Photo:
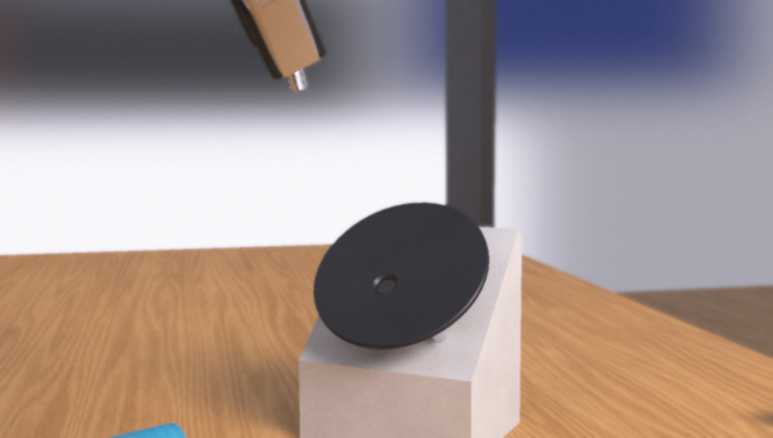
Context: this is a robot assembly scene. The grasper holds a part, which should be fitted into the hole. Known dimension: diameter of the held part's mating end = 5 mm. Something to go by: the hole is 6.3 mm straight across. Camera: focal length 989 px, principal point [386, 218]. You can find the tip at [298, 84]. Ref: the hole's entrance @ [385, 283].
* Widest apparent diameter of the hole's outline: 20 px
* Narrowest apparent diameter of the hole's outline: 15 px
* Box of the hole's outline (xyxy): [375, 276, 394, 291]
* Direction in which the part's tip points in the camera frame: [0.08, 0.51, 0.86]
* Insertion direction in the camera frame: [0.30, 0.65, 0.69]
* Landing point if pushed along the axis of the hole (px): [395, 283]
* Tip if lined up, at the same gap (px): [286, 85]

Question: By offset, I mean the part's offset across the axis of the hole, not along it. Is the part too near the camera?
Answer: Yes

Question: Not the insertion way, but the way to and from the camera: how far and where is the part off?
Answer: 2 mm too close to the camera

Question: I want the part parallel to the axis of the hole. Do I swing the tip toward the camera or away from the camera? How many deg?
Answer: 16° toward
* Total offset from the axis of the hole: 4 mm
